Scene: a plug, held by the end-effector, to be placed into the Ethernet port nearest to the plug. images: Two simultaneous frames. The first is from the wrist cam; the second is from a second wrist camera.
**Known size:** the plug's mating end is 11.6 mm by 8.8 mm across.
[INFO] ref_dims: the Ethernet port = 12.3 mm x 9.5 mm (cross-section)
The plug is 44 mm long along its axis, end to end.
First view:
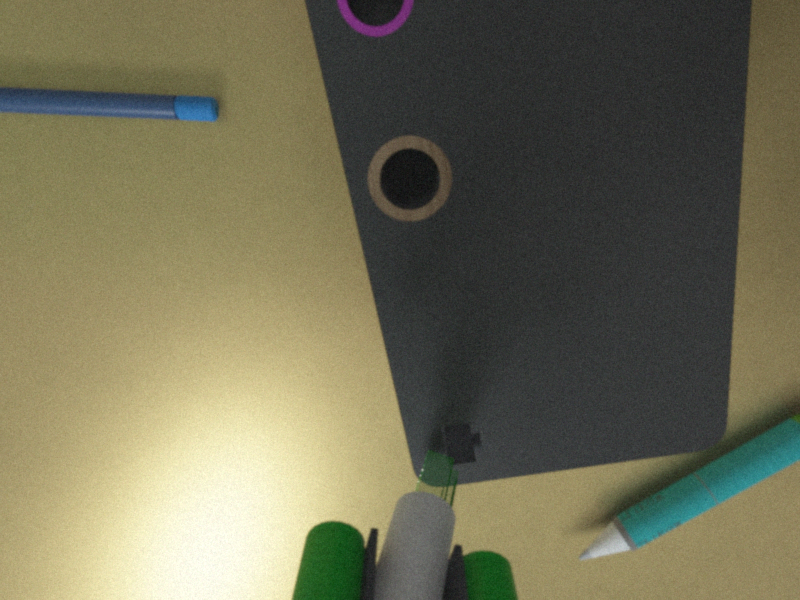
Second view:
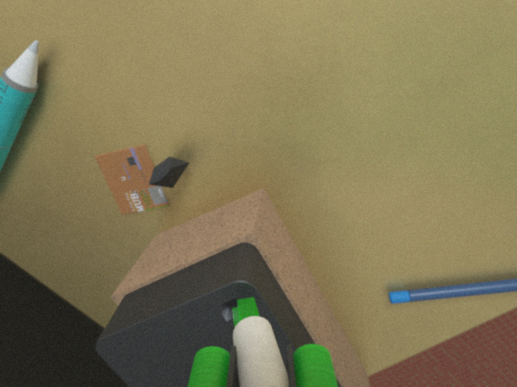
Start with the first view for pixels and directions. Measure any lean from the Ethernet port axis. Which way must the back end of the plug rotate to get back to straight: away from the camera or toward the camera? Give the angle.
Toward the camera, 2°

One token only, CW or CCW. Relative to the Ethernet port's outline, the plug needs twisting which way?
CCW

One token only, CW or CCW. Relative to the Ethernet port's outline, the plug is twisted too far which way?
CW

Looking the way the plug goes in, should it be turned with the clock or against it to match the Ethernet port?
Against it

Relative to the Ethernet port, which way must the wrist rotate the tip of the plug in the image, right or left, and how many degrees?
Left, 13 degrees

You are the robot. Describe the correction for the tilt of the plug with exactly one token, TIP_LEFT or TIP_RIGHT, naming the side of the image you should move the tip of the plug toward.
TIP_LEFT

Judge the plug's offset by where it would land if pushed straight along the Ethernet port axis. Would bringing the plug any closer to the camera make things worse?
No

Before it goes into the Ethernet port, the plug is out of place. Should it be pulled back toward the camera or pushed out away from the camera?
Pulled back

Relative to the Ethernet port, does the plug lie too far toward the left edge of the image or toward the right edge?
It lies too far toward the left edge.
